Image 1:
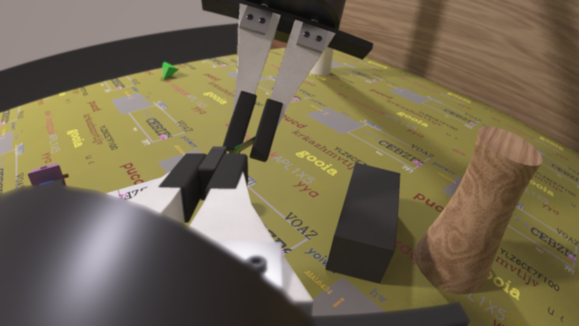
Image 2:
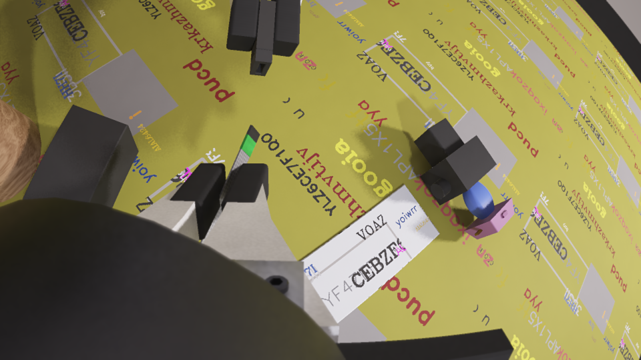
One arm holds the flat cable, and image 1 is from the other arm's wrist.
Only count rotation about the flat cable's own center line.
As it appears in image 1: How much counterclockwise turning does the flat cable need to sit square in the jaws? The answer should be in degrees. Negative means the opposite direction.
+16

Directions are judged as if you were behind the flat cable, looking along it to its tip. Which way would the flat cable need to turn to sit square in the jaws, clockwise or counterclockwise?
Clockwise

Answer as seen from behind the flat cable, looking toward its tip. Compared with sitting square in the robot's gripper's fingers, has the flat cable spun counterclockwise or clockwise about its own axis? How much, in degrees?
Counterclockwise, 16°
